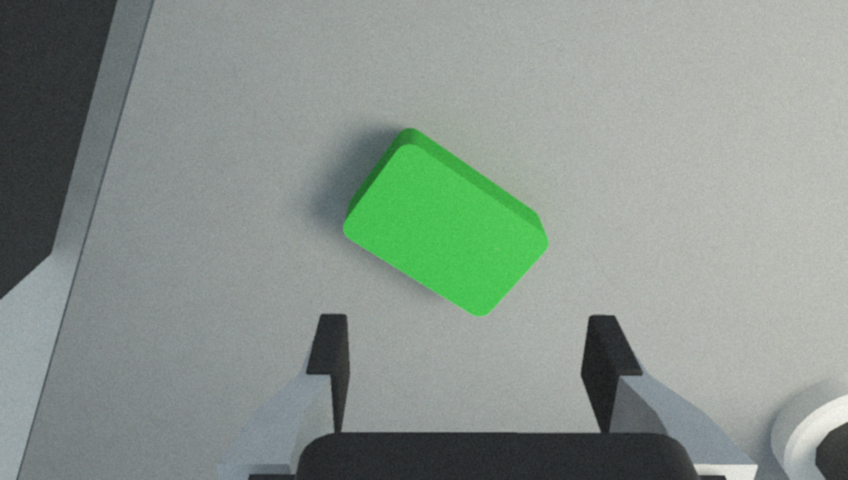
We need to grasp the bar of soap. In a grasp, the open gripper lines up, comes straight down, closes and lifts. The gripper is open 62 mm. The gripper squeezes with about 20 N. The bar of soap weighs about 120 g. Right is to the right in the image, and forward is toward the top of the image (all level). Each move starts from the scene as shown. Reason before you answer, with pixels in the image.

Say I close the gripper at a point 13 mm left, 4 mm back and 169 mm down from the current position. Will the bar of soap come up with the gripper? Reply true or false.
Open fingertips: (356, 152) and (480, 153)
Their height above the table: 10 mm
Way in: clear.
The fingers overlap it by 17 mm from their tips.
They meet a corner or a slope.
That's too steep for friction to hold.
Answer: false

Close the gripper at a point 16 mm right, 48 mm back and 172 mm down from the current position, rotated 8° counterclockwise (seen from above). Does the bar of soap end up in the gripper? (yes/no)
Open fingertips: (416, 236) and (531, 221)
Their height above the table: 8 mm
Way in: a finger hits the bar of soap at (417, 269).
Answer: no
